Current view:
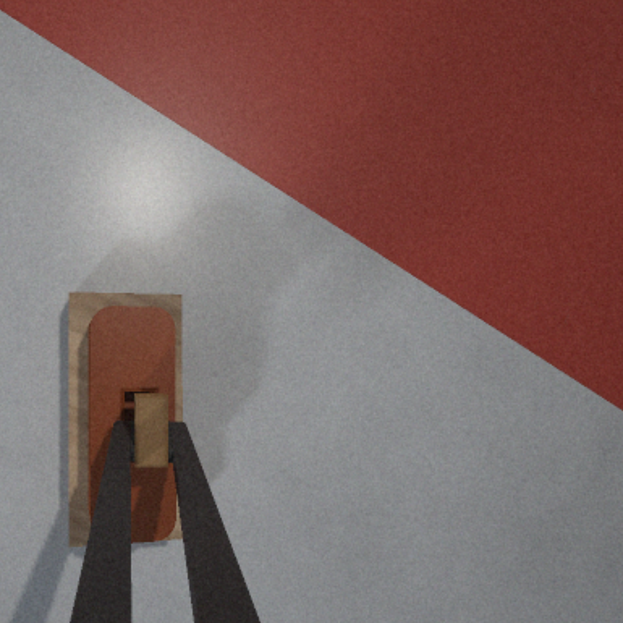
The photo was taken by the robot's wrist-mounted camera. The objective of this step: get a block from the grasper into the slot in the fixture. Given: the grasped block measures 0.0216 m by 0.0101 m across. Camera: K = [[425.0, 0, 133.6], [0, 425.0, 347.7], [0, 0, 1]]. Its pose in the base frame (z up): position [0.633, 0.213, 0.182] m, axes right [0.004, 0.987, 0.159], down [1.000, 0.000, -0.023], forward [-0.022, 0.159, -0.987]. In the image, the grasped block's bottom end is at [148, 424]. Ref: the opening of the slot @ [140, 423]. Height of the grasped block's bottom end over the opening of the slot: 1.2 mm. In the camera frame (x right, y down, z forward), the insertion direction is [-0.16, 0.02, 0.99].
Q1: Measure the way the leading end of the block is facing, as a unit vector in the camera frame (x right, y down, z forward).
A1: [-0.02, 0.07, 1.00]
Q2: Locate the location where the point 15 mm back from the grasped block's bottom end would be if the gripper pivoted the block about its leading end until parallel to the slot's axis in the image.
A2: [157, 431]
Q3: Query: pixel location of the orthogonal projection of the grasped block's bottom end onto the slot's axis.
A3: [140, 424]
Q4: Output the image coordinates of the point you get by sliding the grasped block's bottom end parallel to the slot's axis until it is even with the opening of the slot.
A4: [147, 423]
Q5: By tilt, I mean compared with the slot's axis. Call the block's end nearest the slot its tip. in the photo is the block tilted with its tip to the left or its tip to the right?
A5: right
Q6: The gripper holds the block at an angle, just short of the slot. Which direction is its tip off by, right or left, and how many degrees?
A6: Right, 8 degrees
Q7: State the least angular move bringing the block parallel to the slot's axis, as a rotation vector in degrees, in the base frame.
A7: [-8, 3, 0]
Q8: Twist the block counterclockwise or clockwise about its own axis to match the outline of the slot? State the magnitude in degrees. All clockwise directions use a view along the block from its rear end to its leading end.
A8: 1° counterclockwise
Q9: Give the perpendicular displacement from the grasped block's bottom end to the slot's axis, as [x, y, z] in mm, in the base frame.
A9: [-0.1, -2.8, 0.0]
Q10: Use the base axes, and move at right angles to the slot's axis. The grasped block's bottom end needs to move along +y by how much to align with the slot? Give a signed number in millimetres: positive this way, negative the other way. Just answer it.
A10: -3
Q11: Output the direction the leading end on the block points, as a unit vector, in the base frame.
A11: [0.05, 0.14, -0.99]
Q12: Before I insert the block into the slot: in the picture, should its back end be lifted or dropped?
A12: Dropped
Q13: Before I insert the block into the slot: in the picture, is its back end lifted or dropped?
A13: Lifted
